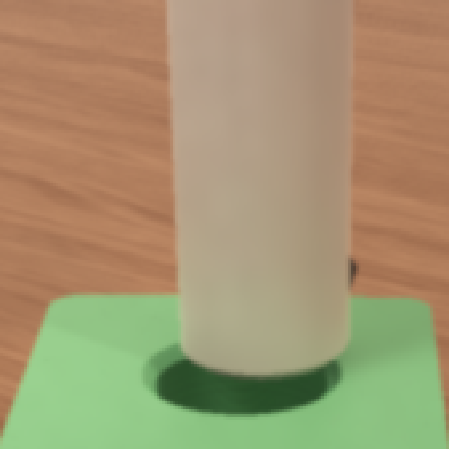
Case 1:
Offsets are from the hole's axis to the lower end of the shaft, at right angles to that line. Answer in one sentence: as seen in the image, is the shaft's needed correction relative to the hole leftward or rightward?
Its needed correction is leftward.
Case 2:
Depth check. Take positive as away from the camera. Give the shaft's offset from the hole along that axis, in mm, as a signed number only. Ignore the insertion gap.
+6.6
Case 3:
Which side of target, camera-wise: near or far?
Far.
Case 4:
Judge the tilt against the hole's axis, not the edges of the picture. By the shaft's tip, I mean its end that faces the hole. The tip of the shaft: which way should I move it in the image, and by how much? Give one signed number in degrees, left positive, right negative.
1.5°
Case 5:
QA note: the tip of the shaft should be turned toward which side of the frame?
Left
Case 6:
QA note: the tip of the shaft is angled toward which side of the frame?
Right
